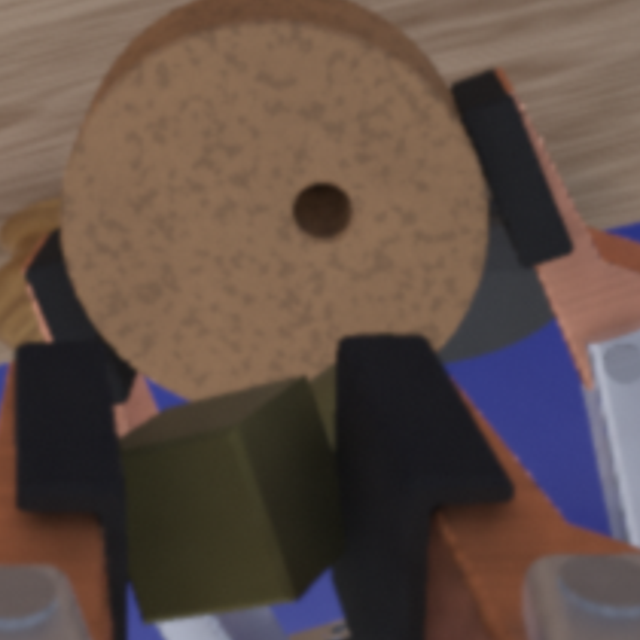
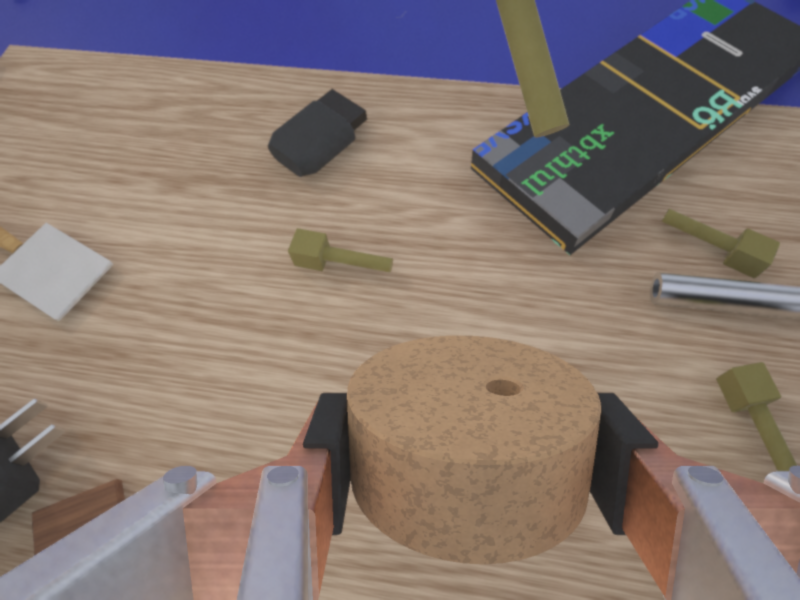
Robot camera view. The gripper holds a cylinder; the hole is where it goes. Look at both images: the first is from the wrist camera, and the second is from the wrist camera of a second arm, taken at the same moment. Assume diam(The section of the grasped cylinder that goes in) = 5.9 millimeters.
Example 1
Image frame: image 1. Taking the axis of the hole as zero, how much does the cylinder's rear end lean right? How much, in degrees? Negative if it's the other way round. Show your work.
Tip at (389, 366)
30 mm back along its center line: (251, 477)
If it were straight, that would be at (417, 555)
The difference has a component of 157.7 px left
At about 14.96 px/mm, that's 157.7 / 14.96 = 10.5 mm
Its rear end leans asin(10.5 / 30) = 20° that way, so its tip points right
Answer: -20

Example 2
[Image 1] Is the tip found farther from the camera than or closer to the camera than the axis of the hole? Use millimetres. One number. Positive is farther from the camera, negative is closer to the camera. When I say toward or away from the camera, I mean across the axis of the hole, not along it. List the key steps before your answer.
Image 1: tip at (389, 366), hole at (322, 212)
Image 2: tip at (551, 131), hole at (503, 385)
Let g be the gap along the axis, d the offset away from image 1's camera, and s the offset to the right in image 1
s ≈ 4.8 mm
In image 1 it looks 13.2 mm out along the axis: 0.33 g + 0.94 d - 0.04 s = 13.2
In image 2 it looks 42.9 mm out along the axis: 0.88 g - 0.48 d - 0.03 s = 42.9
Solving: g = 47.6 mm, d = -2.5 mm
Answer: -2.5

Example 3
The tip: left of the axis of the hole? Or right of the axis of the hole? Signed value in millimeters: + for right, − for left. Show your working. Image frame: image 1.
Tip at (389, 366), hole at (322, 212)
Gap along the axis ≈ 47.8 mm
Pushed straight in, it lands at (364, 187)
Its miss has a component of 43.7 px right
Scale that way ≈ 9.0 px/mm
Offset = 43.7 / 9.0 = 4.9 mm
Answer: +4.9

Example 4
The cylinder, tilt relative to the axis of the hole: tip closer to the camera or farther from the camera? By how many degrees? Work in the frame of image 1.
Farther, 10°
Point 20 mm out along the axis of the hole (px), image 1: (326, 276)
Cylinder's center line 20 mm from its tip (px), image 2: (518, 13)
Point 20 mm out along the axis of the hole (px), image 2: (510, 289)
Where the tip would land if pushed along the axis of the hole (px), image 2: (529, 382)
